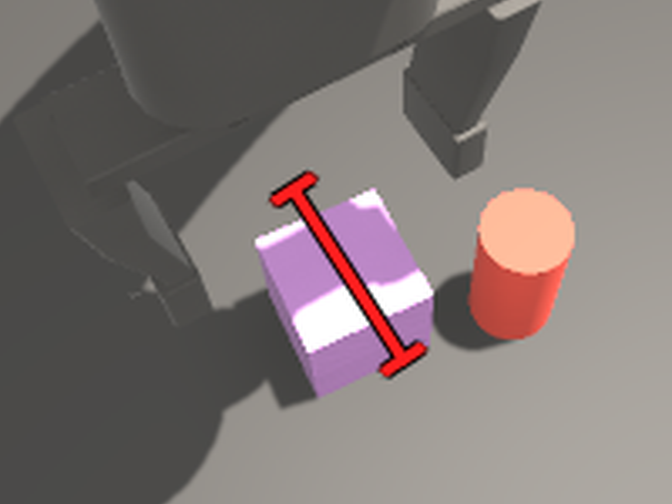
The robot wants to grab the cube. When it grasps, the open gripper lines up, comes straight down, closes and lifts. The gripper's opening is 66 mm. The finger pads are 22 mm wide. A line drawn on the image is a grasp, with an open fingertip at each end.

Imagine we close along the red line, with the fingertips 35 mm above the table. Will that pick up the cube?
Yes.
